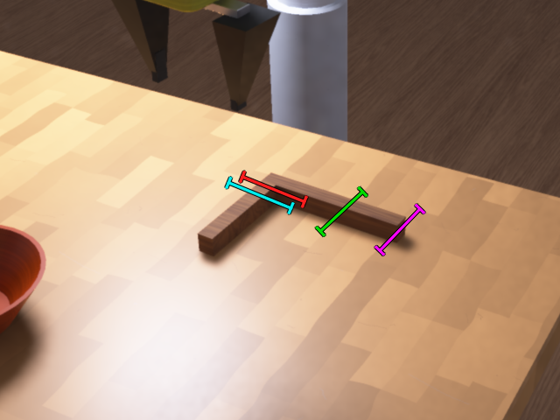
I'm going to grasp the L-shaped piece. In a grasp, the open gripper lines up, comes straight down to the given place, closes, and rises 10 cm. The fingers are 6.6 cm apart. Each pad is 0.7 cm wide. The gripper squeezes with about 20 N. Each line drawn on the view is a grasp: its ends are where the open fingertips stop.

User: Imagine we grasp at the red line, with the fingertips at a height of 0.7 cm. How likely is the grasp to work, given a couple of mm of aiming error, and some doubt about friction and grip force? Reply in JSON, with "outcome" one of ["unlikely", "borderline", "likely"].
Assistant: {"outcome": "unlikely"}
